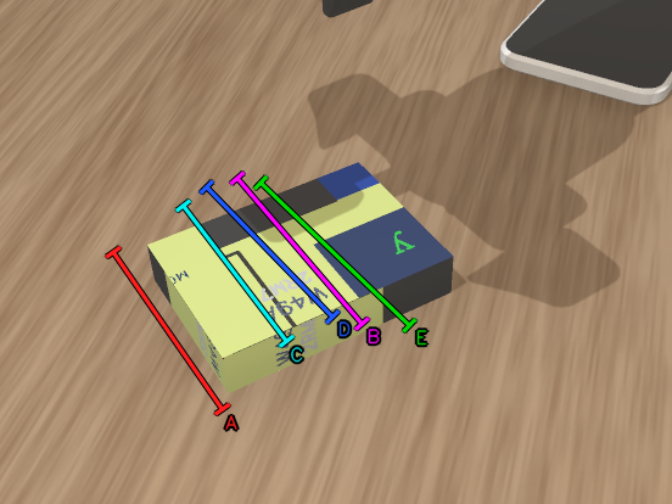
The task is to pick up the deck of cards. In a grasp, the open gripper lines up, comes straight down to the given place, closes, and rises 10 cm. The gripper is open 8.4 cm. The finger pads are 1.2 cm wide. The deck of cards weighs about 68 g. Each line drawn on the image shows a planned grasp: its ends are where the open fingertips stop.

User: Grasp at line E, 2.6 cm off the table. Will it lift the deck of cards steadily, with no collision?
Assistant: No
